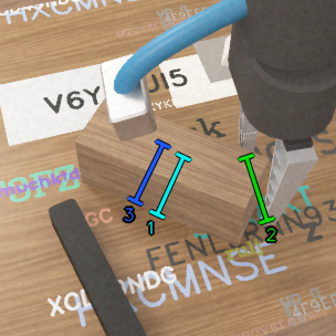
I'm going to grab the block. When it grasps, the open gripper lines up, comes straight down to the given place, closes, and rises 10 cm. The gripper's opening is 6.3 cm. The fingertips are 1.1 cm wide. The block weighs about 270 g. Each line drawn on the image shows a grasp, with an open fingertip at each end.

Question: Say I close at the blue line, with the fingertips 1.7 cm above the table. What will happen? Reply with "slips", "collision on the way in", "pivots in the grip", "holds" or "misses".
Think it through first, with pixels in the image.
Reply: Open fingertips: (135, 201) and (163, 144)
Way in: clear.
The fingers overlap it by 4.2 cm from their tips.
Width at the pads: 5.2 cm
Once gripped, the pads press on it head-on.
Weight: about 270 g
Center of mass: (170, 170), 1.9 cm horizontally from the middle of where it's gripped
The pads can hold that.
Answer: holds
